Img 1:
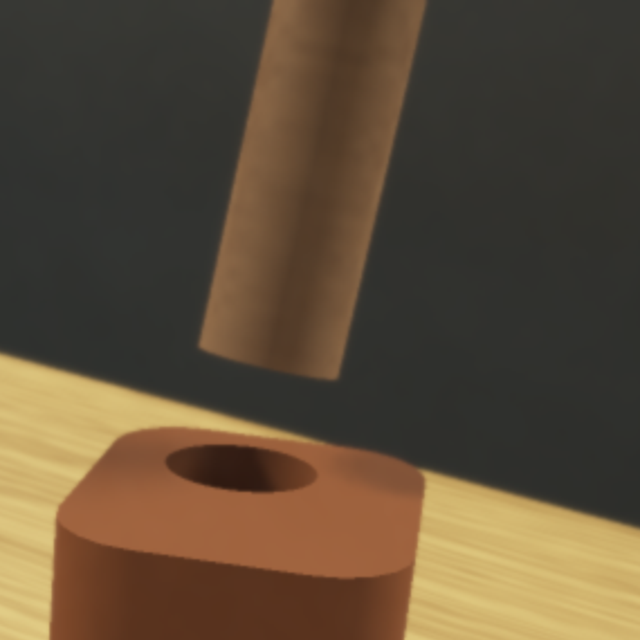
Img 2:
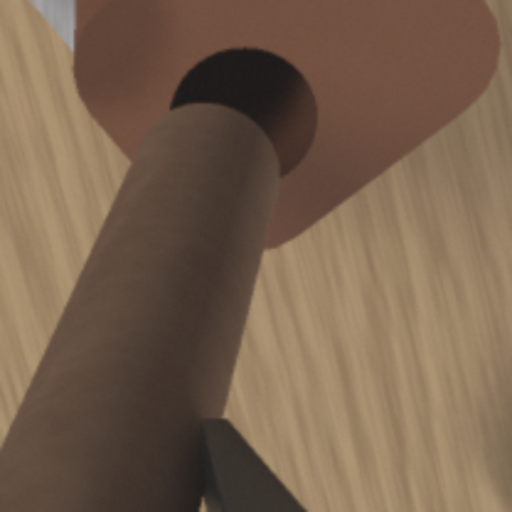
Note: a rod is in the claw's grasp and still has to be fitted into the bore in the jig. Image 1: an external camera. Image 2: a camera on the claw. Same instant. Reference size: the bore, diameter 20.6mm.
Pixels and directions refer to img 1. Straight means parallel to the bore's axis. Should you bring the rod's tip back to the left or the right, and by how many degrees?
The right, 7.1°
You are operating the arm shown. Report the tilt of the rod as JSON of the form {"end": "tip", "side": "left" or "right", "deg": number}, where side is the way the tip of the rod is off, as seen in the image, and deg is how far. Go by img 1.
{"end": "tip", "side": "left", "deg": 7.1}
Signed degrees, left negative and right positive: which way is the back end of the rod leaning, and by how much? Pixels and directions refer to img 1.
+7.1°
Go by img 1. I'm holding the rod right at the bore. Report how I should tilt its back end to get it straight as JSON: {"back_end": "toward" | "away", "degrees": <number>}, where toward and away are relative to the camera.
{"back_end": "toward", "degrees": 8.0}
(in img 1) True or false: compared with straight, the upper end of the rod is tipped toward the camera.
False
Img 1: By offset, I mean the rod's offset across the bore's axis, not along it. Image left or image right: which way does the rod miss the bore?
Image right
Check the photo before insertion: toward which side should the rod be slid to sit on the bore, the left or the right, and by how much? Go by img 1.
The left, 2 mm
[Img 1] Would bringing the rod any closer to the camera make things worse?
No
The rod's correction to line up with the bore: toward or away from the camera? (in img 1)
Toward
